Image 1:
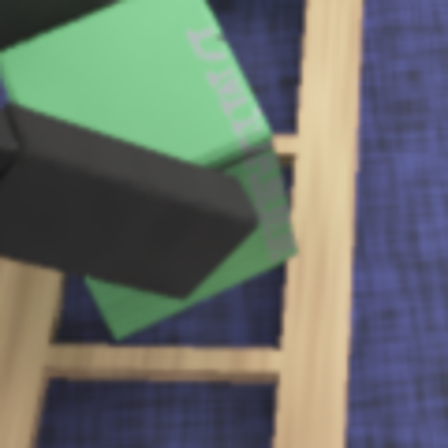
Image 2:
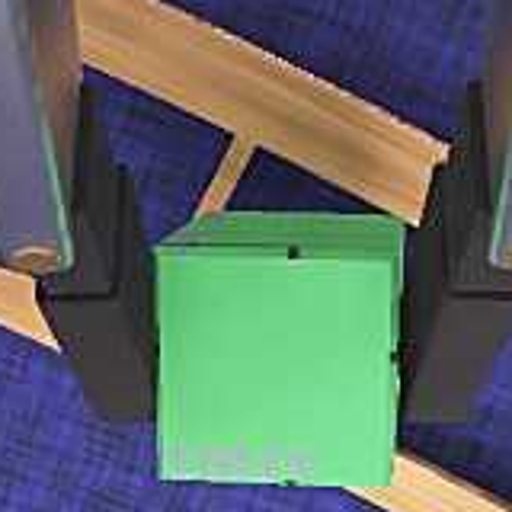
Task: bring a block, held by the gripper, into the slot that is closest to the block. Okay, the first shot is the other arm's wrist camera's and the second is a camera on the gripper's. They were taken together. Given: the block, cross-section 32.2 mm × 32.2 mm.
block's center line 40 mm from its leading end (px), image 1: (130, 97)
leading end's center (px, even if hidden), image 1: (174, 218)
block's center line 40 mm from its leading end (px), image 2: (274, 367)
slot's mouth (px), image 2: (306, 292)
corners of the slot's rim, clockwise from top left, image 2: (256, 144), (459, 250), (351, 431), (159, 337)
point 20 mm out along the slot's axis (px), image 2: (302, 328)
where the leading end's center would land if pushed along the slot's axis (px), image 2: (306, 294)
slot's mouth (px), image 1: (178, 244)
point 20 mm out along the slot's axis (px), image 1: (165, 180)

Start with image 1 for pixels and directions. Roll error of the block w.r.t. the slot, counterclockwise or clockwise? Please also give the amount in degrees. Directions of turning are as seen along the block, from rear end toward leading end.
counterclockwise, 27.1 degrees

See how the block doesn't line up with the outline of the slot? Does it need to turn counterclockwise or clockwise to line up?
clockwise

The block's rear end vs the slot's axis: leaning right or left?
left
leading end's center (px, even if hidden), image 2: (304, 307)
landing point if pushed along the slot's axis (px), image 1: (179, 244)

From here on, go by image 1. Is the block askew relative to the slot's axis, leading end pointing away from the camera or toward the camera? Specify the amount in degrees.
away, 4.6 degrees
